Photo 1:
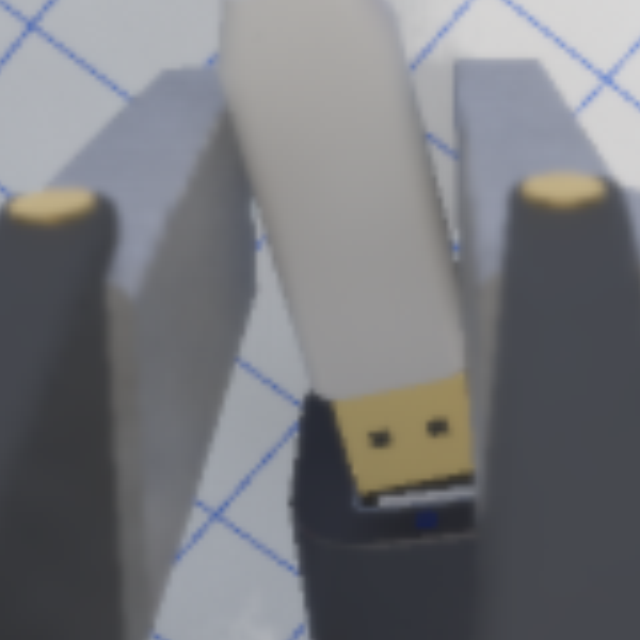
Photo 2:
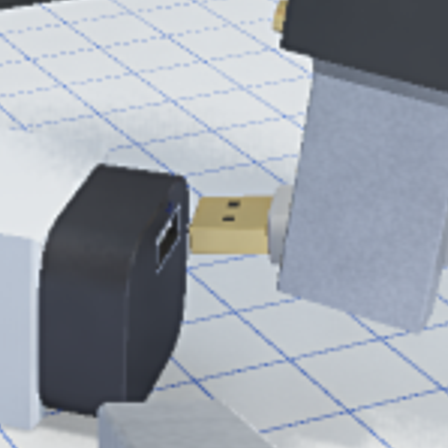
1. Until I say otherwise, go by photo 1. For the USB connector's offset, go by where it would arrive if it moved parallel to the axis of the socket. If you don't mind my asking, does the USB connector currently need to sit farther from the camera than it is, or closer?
farther

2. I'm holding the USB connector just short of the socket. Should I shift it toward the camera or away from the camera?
I should shift it away from the camera.

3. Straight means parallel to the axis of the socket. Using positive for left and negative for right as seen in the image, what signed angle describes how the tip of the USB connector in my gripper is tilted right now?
-6°

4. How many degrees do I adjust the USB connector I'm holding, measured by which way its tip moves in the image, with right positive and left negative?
-6°

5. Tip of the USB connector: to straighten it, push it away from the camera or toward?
Toward

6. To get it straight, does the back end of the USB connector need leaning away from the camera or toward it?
Away from the camera

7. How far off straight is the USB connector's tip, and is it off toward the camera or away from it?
6°, away from the camera
